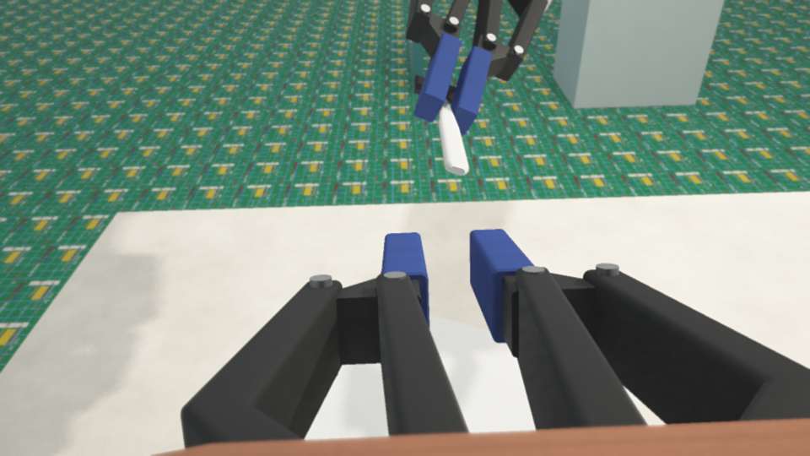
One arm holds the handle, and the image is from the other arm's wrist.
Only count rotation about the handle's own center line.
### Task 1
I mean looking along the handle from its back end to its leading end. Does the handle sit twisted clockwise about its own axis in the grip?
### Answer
yes
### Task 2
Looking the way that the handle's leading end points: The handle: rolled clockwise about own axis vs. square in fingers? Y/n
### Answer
yes
